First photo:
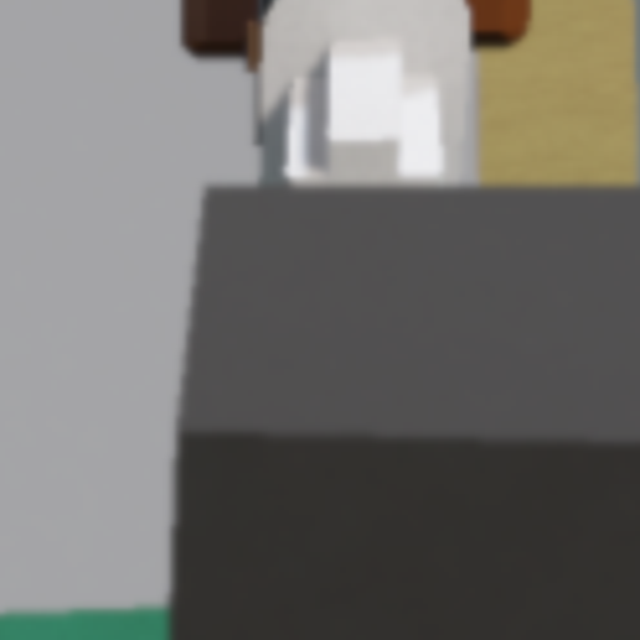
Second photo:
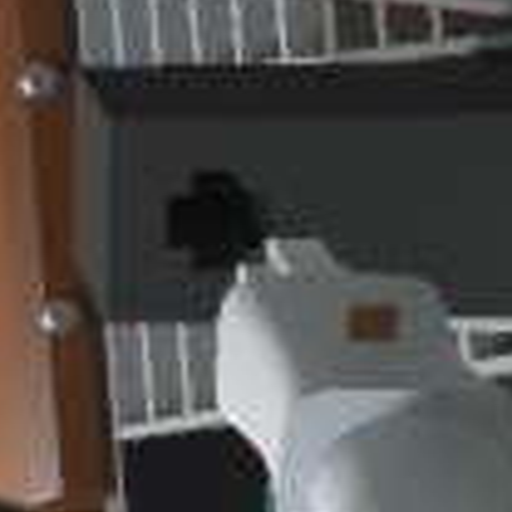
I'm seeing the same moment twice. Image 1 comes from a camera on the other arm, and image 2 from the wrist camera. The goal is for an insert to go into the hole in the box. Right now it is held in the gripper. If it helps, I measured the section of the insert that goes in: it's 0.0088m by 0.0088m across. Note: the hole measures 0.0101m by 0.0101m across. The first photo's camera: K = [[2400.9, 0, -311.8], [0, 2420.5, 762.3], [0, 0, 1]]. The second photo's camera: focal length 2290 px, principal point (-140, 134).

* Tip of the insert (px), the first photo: (362, 208)
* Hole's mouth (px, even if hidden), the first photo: (409, 401)
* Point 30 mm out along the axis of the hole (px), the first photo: (393, 196)
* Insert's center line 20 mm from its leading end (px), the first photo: (362, 96)
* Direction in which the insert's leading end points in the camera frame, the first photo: [-0.22, 0.55, -0.80]
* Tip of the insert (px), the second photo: (290, 288)
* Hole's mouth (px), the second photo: (219, 221)
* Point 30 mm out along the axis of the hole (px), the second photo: (283, 309)
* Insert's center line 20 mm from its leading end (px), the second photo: (336, 364)
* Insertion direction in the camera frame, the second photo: [-0.02, -0.21, 0.98]
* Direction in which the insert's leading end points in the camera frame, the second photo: [0.01, -0.22, 0.98]
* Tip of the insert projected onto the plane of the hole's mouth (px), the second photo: (226, 203)
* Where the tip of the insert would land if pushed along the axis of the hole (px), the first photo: (371, 412)
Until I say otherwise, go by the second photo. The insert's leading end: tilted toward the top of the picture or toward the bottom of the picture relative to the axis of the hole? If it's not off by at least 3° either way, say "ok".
ok
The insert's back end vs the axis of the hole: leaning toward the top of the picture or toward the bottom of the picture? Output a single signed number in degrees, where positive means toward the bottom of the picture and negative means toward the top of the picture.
1
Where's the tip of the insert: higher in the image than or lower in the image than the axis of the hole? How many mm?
1.8 mm higher
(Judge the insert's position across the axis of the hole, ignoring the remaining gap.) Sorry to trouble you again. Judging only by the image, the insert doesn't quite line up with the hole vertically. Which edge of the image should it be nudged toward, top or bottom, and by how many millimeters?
Bottom, 1.8 mm
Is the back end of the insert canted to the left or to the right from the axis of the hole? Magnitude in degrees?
2° left
